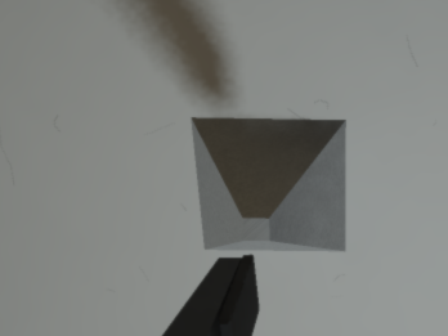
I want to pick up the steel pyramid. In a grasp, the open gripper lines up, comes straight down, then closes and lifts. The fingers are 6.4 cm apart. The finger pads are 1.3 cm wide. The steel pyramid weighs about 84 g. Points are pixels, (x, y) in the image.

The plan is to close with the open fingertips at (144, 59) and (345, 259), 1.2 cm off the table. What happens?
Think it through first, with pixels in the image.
Way in: clear.
The fingers overlap it by 0.7 cm from their tips.
They meet a corner or a slope.
That's too steep for friction to hold.
Answer: It slips out of the fingers as they lift.
